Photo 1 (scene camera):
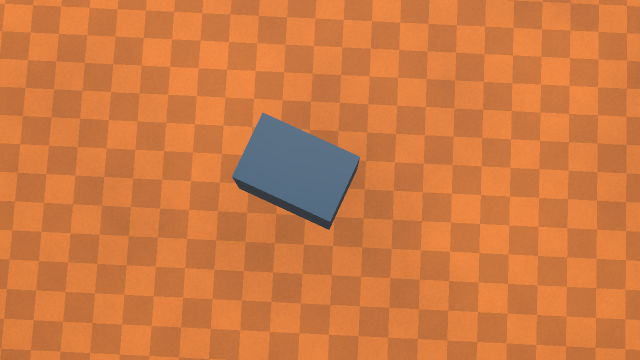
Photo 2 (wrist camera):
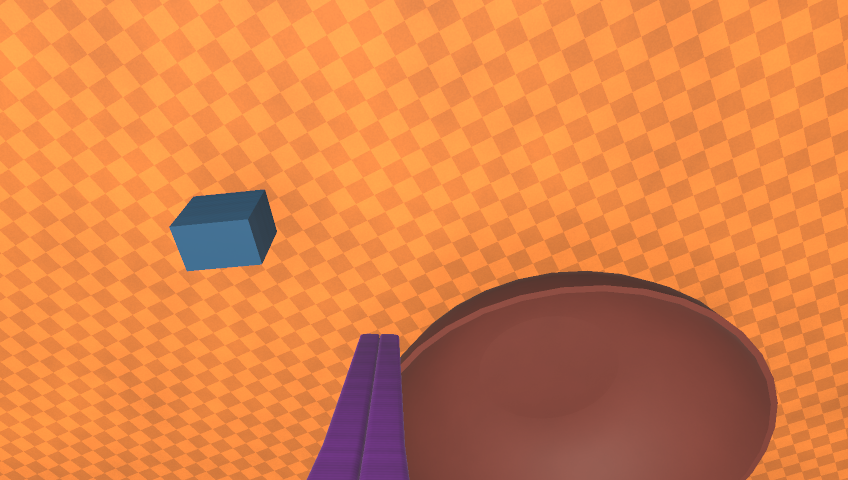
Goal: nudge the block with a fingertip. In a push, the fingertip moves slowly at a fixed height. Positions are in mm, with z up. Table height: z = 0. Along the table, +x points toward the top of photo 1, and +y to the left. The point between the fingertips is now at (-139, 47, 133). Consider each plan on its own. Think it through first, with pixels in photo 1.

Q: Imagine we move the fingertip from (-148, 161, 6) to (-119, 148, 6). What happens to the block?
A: Center of mass: (297, 173)
Path: (222, 232) to (262, 147)
Looking along the push, its line passes 15 mm left of the center of mass.
Pushing on the left turns it clockwise.
Answer: It slides, and turns clockwise by about 50° (seen from above).

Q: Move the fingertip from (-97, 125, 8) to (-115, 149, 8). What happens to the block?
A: Center of mass: (297, 173)
Path: (329, 83) to (258, 134)
Looking along the push, its line passes 20 mm right of the center of mass.
Pushing on the right turns it counterclockwise.
Answer: It slides, and turns counterclockwise by about 30° (seen from above).

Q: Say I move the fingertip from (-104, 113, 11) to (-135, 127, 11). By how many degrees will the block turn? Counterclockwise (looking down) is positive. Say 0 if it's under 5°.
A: Center of mass: (297, 173)
Path: (364, 101) to (323, 191)
Looking along the push, its line passes 10 mm left of the center of mass.
Pushing on the left turns it clockwise.
Answer: -42
